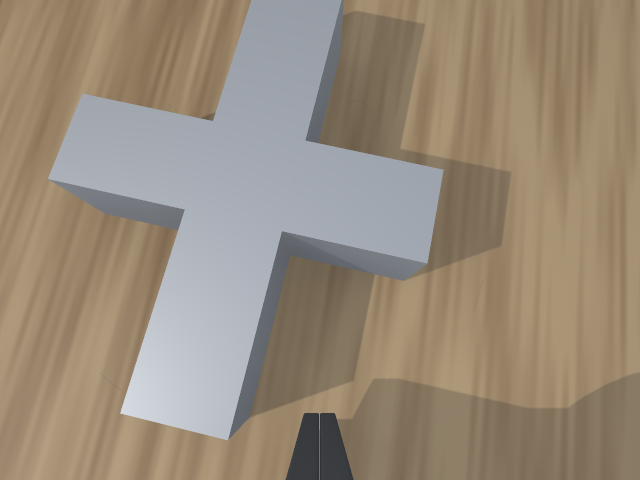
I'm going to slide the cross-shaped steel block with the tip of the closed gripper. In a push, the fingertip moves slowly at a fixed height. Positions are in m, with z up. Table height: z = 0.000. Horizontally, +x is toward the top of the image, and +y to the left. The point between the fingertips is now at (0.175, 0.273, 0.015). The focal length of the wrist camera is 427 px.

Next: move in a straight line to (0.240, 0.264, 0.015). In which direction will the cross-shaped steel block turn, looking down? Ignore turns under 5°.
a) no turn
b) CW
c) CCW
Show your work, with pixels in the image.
The push goes from (319, 435) to (350, 202).
In the image, it goes mostly up.
The center of mass is at (254, 194).
The push's line passes right of the center of mass.
Pushing up, right of the center of mass, turns it counterclockwise.
Answer: c
